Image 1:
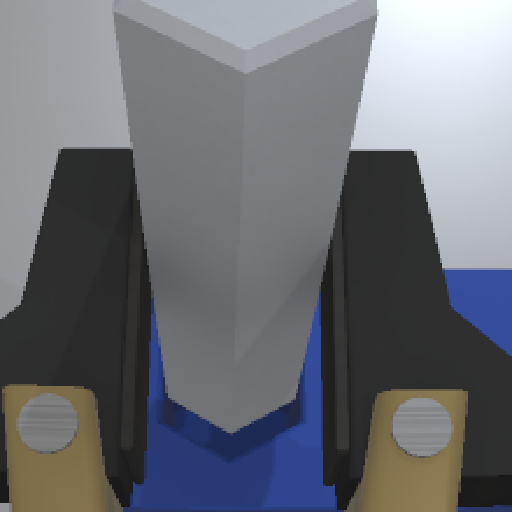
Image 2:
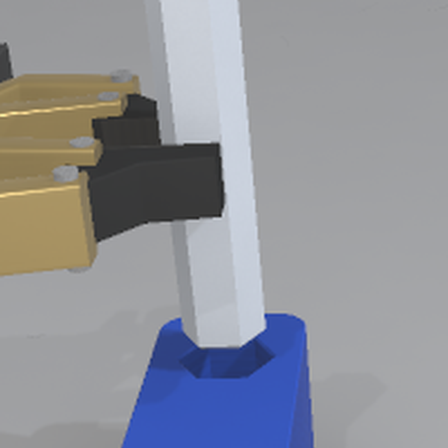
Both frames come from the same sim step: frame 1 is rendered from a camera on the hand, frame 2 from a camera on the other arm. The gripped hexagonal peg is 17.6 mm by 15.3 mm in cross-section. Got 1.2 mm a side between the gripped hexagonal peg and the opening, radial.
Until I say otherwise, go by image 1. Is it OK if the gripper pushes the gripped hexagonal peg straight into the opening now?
Yes. It's lined up and straight, so push it straight in.
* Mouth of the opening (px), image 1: (231, 381)
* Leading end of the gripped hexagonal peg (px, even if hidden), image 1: (231, 366)
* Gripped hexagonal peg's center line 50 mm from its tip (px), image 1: (239, 160)
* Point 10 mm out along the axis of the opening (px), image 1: (231, 355)
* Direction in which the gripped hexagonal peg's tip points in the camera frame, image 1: [0.02, 0.46, 0.89]
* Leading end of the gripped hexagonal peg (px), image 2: (224, 333)
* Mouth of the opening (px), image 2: (226, 356)
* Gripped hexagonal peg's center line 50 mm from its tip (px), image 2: (201, 105)
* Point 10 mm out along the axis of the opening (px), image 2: (221, 314)
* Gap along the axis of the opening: 6 mm
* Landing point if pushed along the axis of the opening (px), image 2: (226, 356)
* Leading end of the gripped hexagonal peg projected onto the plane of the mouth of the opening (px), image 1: (231, 380)
